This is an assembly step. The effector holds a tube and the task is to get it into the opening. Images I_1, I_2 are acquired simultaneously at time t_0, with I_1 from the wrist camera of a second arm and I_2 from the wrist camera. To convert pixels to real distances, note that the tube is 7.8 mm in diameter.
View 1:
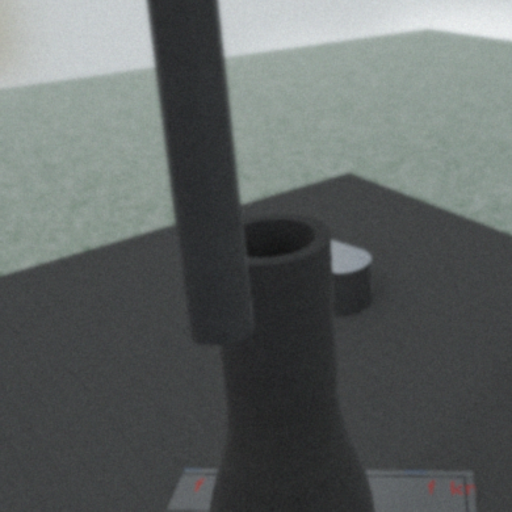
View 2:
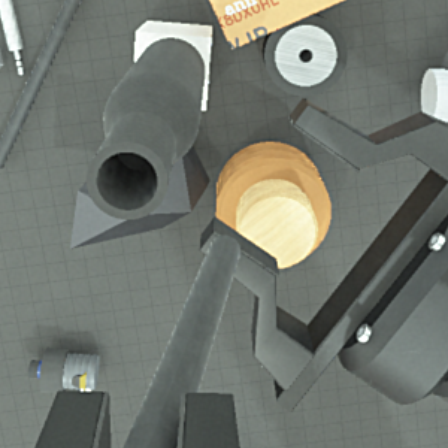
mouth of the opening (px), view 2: (127,181)
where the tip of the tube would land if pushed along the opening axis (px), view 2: (224,248)

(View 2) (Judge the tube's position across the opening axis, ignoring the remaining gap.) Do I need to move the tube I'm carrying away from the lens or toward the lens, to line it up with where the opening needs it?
I need to move it toward the lens.

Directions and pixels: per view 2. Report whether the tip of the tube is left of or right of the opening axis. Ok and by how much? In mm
right, 26.5 mm

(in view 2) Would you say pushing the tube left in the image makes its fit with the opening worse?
No
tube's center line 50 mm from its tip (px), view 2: (183,363)
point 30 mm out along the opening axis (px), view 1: (255,55)
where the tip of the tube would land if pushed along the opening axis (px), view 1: (222,337)
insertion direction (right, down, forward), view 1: [0.01, 0.94, 0.35]
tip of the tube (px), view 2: (224,250)
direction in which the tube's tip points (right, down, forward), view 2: [0.15, -0.14, 0.98]
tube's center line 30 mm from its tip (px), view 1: (193,90)

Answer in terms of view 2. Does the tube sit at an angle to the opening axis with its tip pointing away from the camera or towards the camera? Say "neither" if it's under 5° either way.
neither
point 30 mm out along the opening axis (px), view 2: (106,232)
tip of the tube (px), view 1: (222,332)

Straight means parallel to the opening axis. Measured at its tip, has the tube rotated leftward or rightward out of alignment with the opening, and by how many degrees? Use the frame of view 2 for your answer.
Rightward, 9°
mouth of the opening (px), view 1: (270,237)

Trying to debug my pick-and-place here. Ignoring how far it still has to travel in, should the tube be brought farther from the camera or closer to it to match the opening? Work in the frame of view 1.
Farther

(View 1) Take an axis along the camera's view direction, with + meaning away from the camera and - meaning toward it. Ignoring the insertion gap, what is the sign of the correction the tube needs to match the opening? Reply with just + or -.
+
